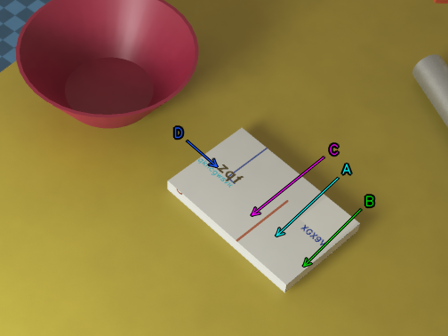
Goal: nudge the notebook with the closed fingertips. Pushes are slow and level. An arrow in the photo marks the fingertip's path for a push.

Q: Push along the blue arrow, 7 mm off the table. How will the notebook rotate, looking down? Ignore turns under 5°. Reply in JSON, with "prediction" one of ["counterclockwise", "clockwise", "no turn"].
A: {"prediction": "no turn"}
